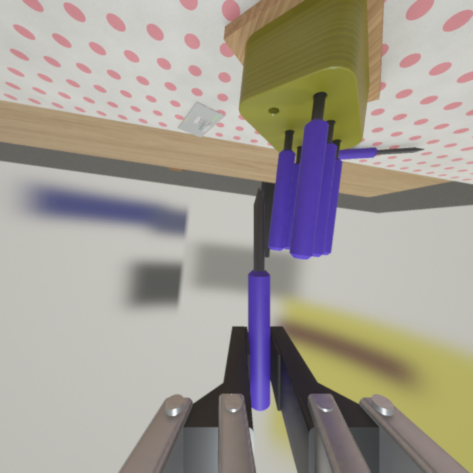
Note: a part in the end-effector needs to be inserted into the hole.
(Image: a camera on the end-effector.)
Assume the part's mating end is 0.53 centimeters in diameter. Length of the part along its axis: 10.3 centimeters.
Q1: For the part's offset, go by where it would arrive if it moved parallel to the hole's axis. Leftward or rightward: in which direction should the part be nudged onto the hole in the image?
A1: Rightward
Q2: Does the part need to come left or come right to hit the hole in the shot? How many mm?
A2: Right, 3.0 mm
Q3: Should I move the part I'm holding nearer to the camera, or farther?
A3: I should move it farther.
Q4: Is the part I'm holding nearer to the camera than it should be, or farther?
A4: It's nearer than it should be.
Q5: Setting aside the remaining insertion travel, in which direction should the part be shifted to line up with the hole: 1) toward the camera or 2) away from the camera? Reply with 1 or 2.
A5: 2
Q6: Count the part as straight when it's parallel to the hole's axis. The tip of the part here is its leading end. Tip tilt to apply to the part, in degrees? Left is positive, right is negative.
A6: -6.4°
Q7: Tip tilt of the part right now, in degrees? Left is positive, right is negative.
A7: +6.4°
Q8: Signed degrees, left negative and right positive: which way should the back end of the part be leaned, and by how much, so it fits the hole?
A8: -6.4°
